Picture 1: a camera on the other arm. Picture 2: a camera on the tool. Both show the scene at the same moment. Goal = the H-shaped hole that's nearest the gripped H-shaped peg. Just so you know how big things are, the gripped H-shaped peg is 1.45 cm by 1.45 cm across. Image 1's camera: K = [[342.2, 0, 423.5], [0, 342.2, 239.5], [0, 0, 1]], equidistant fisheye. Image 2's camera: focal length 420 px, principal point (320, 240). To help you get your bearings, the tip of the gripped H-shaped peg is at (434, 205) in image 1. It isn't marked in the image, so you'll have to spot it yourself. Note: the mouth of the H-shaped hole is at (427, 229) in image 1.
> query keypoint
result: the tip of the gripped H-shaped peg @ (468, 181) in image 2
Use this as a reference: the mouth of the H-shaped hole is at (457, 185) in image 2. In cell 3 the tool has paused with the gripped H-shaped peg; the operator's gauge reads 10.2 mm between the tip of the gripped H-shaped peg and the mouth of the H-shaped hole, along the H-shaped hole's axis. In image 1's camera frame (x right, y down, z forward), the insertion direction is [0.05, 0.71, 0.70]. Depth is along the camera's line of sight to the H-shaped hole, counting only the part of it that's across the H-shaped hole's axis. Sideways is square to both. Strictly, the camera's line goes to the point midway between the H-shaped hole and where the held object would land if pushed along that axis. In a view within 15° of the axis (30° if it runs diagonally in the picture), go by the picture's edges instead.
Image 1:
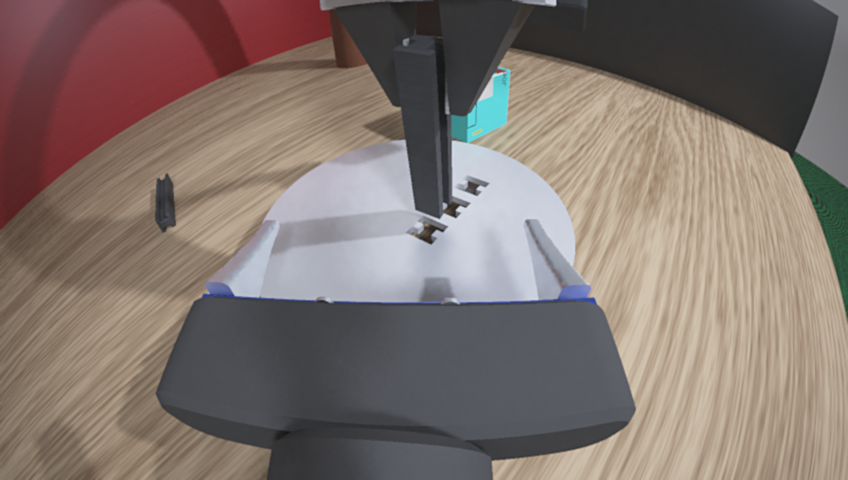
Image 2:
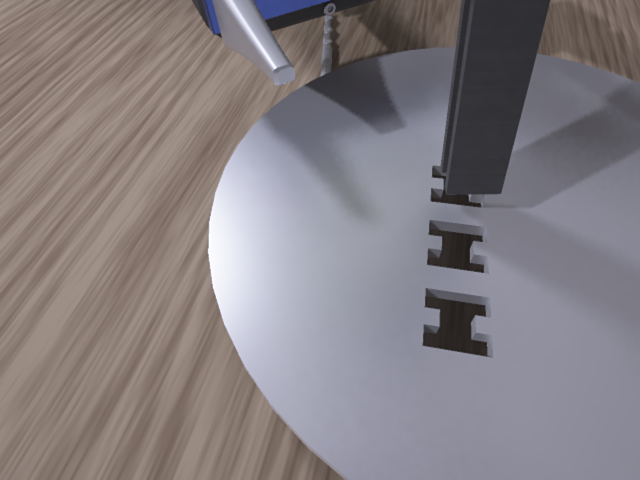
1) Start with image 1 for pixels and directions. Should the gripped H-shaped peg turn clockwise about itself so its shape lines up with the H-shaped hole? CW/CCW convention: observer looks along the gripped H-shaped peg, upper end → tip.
yes
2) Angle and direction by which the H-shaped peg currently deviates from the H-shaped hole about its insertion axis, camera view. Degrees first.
6° counterclockwise
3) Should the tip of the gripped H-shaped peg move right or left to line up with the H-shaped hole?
left
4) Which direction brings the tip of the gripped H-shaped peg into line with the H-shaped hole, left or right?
left
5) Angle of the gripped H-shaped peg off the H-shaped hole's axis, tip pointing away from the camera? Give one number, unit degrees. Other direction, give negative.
11
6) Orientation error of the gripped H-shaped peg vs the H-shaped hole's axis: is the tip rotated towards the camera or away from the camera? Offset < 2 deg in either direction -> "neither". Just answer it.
away
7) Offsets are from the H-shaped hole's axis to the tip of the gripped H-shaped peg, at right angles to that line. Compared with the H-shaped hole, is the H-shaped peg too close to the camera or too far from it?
Too far
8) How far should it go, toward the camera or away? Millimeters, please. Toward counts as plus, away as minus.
+7 mm
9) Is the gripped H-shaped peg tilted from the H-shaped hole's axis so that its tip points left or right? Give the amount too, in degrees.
right, 2 deg
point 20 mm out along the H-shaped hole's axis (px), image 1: (425, 199)
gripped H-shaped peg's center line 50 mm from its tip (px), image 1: (428, 129)
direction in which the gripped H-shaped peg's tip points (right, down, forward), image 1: [0.07, 0.57, 0.82]
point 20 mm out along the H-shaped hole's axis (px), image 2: (474, 135)
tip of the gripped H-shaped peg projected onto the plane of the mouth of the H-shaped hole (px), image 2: (460, 204)
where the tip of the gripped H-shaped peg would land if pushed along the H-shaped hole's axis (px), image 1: (434, 220)
